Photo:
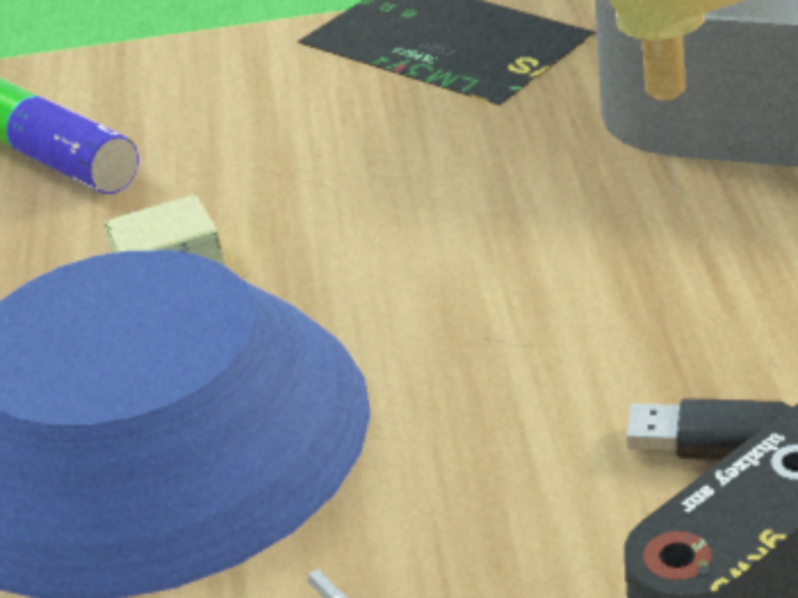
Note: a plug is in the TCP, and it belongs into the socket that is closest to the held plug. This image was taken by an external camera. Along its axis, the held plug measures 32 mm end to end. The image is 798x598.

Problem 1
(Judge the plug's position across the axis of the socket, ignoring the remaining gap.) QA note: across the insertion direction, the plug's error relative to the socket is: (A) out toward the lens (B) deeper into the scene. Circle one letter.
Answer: B
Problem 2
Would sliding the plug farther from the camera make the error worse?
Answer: Yes
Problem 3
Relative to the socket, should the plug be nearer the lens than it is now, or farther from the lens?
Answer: Nearer
